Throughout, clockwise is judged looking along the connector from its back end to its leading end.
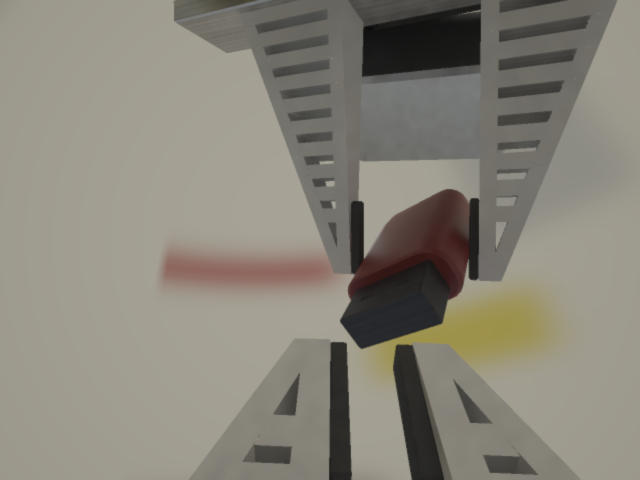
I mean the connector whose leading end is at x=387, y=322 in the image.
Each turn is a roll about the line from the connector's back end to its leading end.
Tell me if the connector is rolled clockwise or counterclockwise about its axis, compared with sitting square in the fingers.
Clockwise
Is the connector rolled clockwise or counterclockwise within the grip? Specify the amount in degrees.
Clockwise, 28°
